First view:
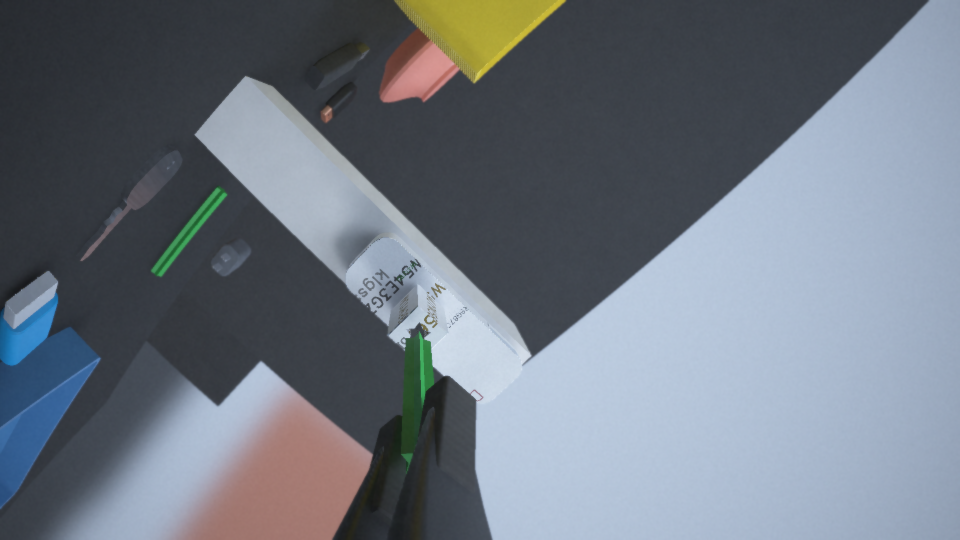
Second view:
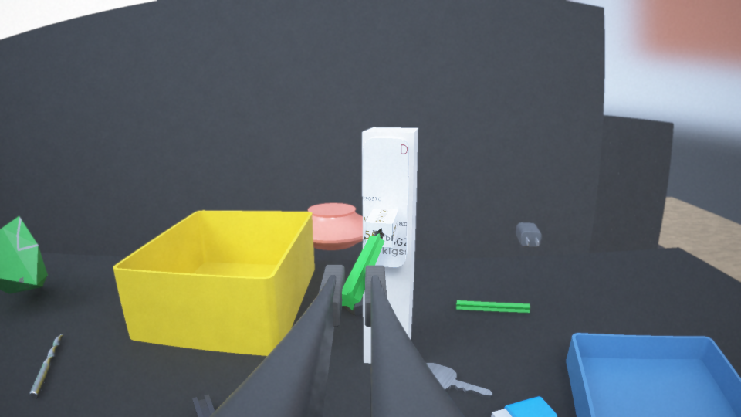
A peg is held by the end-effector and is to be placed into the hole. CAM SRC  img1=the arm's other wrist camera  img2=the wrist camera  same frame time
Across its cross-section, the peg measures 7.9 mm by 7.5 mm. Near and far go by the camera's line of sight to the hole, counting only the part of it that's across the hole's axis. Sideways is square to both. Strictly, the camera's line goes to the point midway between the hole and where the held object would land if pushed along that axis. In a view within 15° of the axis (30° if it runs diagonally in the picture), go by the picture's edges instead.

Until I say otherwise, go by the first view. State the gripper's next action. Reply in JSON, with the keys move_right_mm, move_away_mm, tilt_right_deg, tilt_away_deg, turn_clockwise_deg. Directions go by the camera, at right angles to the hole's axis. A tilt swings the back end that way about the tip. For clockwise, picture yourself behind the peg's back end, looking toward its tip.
{"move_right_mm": 0.1, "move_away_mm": 0.0, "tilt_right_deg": 0, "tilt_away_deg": 0, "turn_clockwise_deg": 0}
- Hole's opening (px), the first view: [417, 334]
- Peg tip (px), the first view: [417, 343]
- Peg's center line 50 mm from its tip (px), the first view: [419, 422]
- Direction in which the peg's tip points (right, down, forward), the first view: [-0.11, -0.23, 0.97]
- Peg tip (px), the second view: [376, 240]
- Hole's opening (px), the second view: [379, 235]
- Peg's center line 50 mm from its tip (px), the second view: [357, 281]
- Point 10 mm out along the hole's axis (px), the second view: [376, 241]
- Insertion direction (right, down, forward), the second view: [0.16, -0.25, 0.95]
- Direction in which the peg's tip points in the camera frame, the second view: [0.16, -0.25, 0.95]
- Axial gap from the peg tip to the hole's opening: 8.3 mm
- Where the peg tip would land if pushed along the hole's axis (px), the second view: [379, 235]
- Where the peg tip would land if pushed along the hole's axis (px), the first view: [417, 334]
